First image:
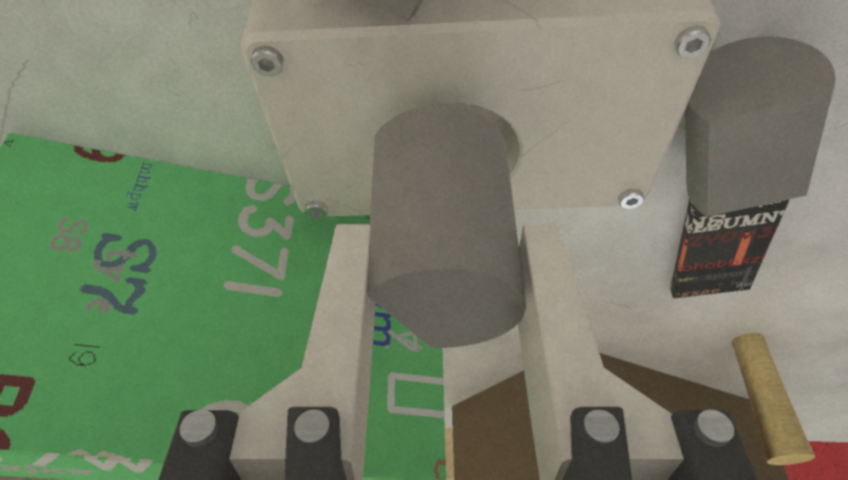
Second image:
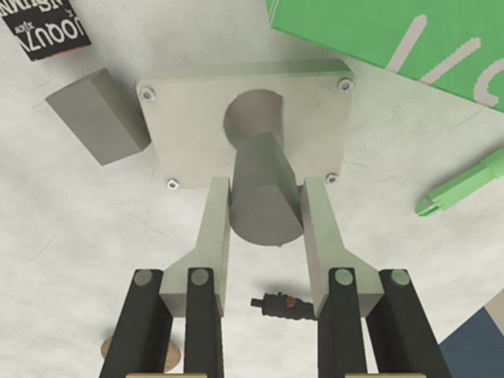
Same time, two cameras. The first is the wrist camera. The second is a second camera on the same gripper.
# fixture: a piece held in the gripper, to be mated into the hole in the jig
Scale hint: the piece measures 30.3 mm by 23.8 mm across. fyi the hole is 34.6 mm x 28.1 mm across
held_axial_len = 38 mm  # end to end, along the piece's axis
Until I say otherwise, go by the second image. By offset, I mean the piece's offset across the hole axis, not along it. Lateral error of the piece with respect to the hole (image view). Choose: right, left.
Right

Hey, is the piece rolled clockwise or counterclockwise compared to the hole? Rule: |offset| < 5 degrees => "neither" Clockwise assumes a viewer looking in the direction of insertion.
Counterclockwise

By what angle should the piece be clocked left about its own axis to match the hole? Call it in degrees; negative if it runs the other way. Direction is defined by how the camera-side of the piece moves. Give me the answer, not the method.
-25

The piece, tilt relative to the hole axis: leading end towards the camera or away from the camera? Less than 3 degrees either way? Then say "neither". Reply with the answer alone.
neither

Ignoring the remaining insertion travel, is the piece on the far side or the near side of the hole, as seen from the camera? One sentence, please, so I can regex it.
It is on the far side.

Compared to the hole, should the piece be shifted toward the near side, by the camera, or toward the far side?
Toward the near side, 12.6 mm.
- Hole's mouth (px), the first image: (450, 158)
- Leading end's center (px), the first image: (437, 157)
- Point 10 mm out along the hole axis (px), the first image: (451, 189)
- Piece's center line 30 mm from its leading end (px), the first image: (441, 274)
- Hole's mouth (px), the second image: (259, 126)
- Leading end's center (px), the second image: (267, 161)
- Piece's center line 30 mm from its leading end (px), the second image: (269, 203)
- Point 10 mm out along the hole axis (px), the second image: (259, 135)
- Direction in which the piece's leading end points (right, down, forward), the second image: [0.01, -0.61, 0.80]
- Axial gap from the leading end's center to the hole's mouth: 11.5 mm
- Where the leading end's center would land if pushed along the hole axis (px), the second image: (266, 148)
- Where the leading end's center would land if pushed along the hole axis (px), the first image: (436, 121)

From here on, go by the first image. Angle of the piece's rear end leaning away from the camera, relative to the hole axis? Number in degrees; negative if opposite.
0
